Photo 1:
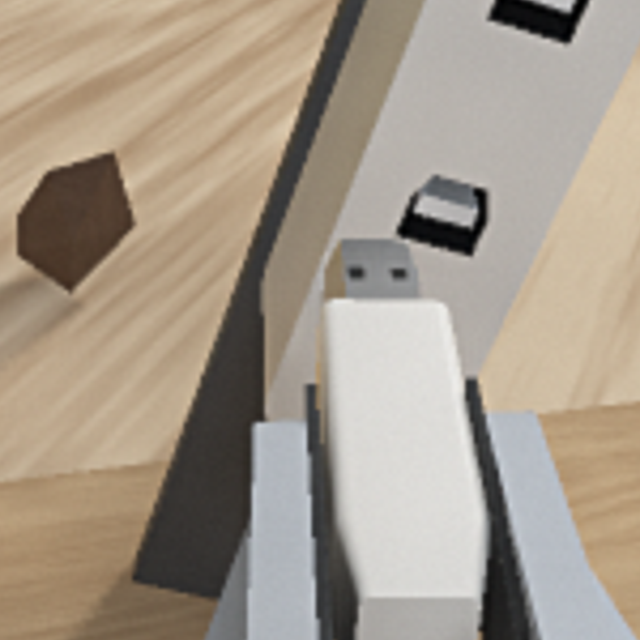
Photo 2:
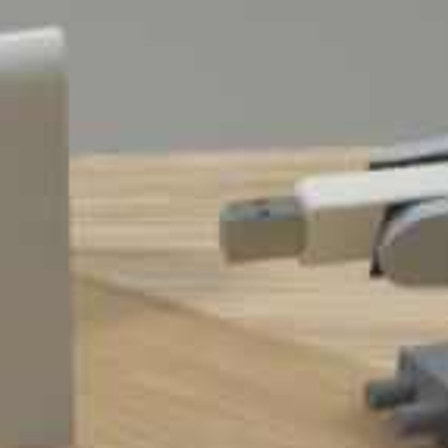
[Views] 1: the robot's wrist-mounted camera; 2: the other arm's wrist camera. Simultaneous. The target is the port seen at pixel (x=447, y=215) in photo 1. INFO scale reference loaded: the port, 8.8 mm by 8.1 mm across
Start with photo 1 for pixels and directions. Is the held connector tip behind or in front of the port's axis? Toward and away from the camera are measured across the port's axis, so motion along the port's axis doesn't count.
in front
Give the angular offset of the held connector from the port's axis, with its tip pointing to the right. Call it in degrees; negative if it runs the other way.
0
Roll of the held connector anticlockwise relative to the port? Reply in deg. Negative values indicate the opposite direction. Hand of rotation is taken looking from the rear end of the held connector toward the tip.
+16
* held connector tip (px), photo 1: [370, 274]
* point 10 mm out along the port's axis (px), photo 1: [458, 266]
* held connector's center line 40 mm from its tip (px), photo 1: [411, 607]
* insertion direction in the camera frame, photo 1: [-0.05, -0.55, 0.83]
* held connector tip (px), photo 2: [224, 231]
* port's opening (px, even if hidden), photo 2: [66, 260]
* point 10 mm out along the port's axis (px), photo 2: [122, 254]
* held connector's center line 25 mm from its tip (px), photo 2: [380, 215]
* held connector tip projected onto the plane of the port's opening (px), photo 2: [71, 248]
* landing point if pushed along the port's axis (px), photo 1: [353, 140]
